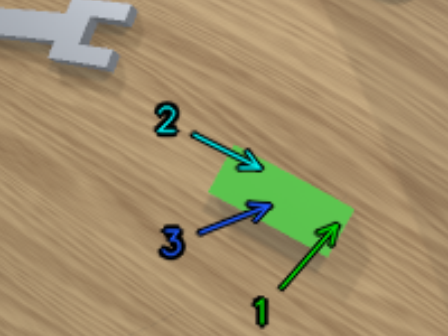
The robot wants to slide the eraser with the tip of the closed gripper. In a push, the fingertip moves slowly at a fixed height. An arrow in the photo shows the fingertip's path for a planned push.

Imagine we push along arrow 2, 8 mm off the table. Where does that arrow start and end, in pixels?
From [193, 134] to [259, 167]

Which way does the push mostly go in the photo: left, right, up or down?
right

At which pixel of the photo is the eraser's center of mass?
[281, 200]

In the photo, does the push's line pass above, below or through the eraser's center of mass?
Above it

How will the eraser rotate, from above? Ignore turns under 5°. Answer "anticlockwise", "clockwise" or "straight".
clockwise
